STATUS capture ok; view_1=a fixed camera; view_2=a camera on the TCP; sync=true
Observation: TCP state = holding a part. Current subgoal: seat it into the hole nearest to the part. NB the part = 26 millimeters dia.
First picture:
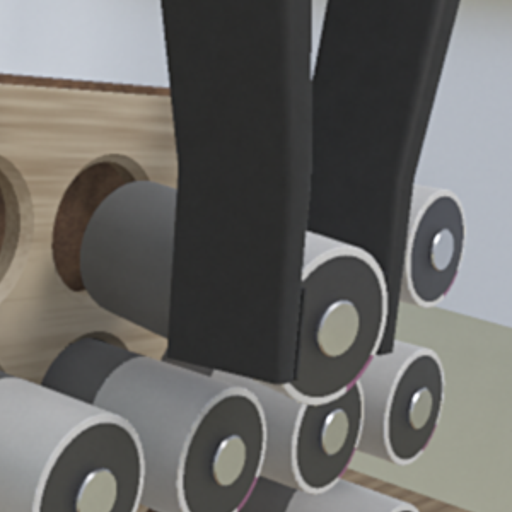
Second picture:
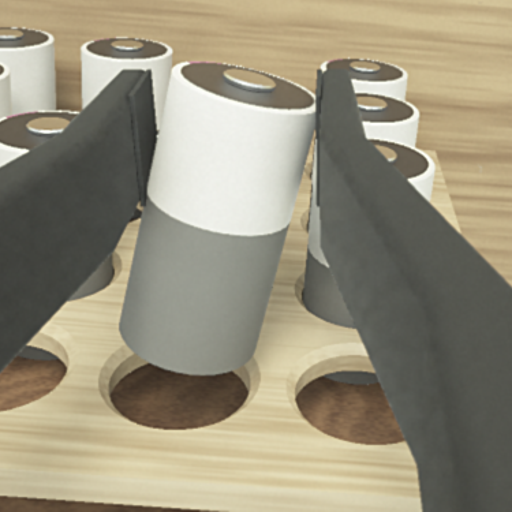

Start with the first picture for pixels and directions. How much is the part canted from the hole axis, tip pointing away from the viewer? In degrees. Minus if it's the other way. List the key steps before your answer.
Tip at [133, 247]
50 mm back along its center line: [333, 327]
If it were straight, that would be at [367, 305]
The difference has a component of 23.8 px toward the viewer
At about 3.14 px/mm, that's 23.8 / 3.14 = 7.6 mm
Its rear end leans asin(7.6 / 50) = 9° that way, so its tip points away from the viewer
Answer: 9
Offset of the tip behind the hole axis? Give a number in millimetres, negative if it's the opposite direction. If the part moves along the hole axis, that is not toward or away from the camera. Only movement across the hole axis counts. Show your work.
The first picture: tip at [133, 247], hole at [106, 230]
The second picture: tip at [188, 334], hole at [180, 375]
Let g be the gap along the axis, d the offset away from the first picture's camera, and s the offset downward in the first picture
s ≈ 1.8 mm
In the first picture it looks 5.8 mm out along the axis: 0.76 g + 0.65 d = 5.8
In the second picture it looks 1.2 mm across the axis (right is positive): -0.94 d + 0.34 s = 1.2
Solving: g = 8.2 mm, d = -0.6 mm
Answer: -0.6
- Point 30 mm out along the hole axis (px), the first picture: [231, 260]
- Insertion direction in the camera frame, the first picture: [-0.71, -0.14, 0.69]
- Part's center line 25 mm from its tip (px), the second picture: [217, 215]
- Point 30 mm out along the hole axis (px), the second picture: [185, 235]
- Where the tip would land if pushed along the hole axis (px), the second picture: [187, 370]
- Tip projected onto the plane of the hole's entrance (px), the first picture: [102, 239]
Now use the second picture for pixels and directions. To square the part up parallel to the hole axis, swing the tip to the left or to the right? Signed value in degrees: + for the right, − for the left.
10
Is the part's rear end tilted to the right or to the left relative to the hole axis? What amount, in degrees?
10 degrees right
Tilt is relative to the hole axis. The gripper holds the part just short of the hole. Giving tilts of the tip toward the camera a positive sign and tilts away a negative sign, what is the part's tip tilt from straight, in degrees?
+2°
